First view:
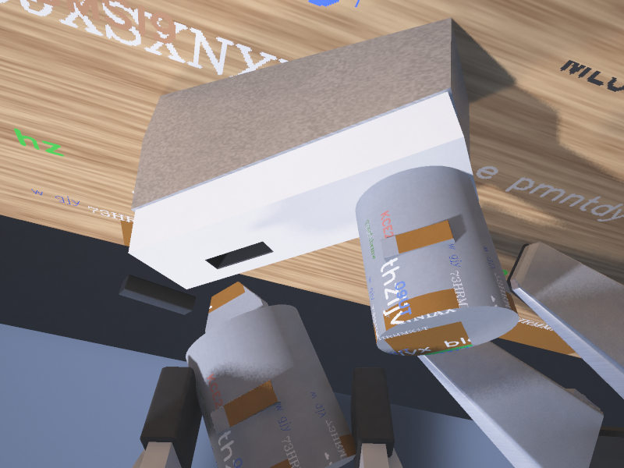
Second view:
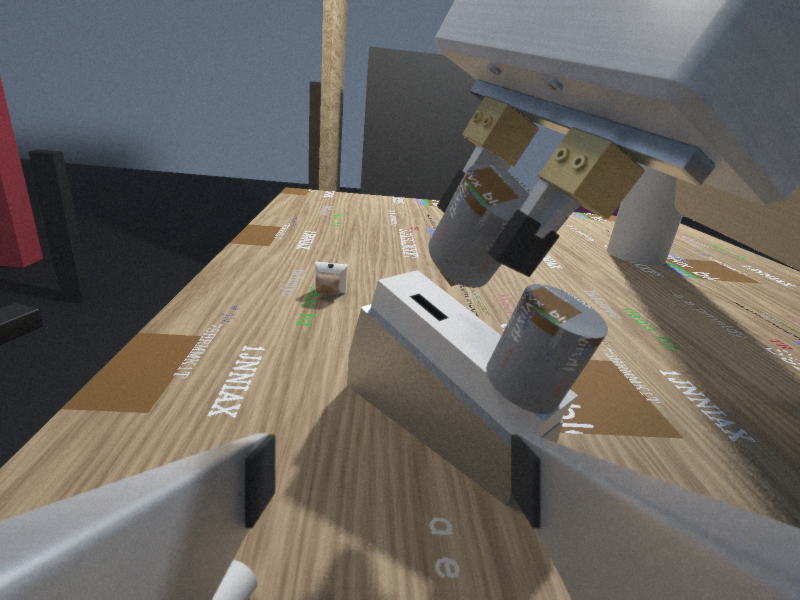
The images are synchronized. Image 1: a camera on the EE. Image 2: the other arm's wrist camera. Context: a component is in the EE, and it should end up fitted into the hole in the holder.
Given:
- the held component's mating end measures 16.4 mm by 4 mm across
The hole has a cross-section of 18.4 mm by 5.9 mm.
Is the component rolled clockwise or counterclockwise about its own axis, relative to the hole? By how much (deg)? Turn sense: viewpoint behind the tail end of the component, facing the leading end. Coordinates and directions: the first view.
Clockwise, 2°
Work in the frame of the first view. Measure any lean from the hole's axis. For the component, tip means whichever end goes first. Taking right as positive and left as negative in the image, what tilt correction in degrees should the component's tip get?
19°
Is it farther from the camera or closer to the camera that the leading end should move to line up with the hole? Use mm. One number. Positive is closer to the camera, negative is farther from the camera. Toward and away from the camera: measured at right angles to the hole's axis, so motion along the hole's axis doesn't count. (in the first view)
-5
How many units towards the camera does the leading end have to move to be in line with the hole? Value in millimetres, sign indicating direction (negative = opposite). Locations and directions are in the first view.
-5
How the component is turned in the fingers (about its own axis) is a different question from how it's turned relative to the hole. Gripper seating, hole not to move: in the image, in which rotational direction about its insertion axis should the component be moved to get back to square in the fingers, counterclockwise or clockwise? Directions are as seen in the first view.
Clockwise
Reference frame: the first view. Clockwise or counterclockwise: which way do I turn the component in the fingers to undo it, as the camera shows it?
clockwise
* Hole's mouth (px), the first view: (239, 255)
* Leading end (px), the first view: (226, 290)
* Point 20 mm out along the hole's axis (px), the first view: (238, 321)
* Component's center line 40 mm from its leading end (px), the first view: (282, 444)
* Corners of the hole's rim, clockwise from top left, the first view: (205, 260), (262, 241), (272, 251), (217, 268)
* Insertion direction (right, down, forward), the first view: [-0.08, -0.83, 0.55]
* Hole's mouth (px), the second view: (428, 306)
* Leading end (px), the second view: (447, 278)
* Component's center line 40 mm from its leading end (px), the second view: (491, 210)
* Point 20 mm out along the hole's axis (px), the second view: (443, 267)
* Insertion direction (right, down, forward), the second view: [-0.26, 0.80, 0.55]
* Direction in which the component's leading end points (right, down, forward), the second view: [-0.30, 0.56, 0.77]
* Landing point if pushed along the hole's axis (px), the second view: (437, 303)
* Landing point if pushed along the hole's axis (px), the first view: (227, 246)
